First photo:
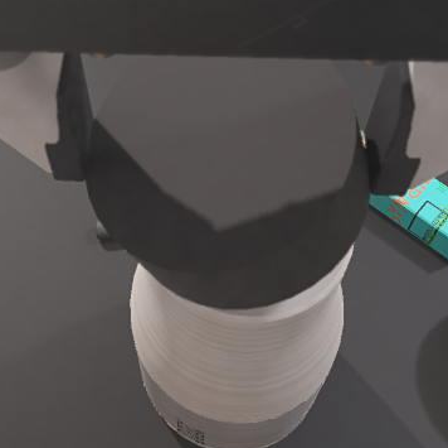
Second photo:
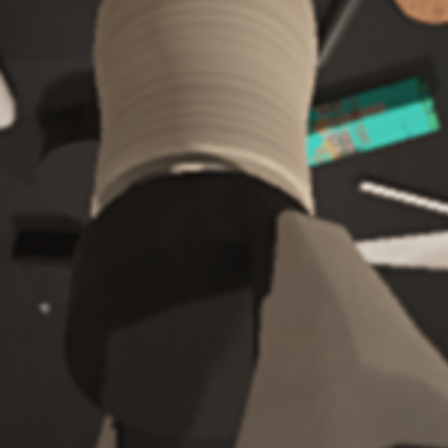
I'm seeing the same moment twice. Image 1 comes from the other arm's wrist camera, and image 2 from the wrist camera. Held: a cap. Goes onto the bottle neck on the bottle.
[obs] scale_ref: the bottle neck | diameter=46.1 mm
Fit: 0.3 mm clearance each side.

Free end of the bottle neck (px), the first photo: (245, 215)
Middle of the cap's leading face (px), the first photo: (240, 186)
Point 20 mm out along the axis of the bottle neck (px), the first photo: (250, 169)
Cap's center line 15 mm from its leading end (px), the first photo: (219, 152)
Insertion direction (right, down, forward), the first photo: [0.09, 0.56, 0.82]
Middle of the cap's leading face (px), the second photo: (201, 276)
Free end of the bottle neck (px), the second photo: (202, 223)
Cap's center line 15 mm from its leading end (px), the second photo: (206, 331)
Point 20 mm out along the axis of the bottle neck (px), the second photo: (200, 307)
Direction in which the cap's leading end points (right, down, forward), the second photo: [-0.07, -0.51, 0.86]
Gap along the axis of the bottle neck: 14.2 mm
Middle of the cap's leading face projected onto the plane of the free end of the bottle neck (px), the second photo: (202, 218)
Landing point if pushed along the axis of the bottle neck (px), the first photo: (237, 218)
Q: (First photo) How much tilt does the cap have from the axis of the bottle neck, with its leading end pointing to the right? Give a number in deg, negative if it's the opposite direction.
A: +17
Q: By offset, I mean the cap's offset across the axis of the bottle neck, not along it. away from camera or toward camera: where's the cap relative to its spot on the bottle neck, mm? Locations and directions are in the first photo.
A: toward camera, 0.9 mm
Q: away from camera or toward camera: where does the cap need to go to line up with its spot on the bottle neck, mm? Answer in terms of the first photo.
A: away from camera, 0.9 mm
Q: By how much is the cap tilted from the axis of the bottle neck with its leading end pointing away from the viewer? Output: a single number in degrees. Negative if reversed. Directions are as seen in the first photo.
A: +5
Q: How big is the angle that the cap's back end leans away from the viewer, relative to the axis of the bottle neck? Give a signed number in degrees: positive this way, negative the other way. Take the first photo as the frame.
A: -5
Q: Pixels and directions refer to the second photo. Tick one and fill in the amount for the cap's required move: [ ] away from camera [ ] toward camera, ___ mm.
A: Away from camera, 1.8 mm
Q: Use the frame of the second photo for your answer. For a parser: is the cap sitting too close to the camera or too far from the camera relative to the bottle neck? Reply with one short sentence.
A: It is too close to the camera.
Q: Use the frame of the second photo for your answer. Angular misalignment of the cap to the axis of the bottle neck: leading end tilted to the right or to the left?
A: Left
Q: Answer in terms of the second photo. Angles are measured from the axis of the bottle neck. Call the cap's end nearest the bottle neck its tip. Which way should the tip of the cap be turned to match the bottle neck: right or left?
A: Right
